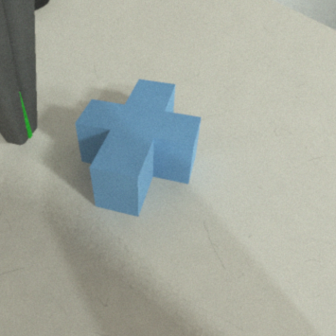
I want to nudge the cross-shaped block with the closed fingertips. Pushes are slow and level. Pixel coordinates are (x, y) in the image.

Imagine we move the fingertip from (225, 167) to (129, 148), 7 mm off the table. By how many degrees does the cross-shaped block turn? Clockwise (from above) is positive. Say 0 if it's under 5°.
0
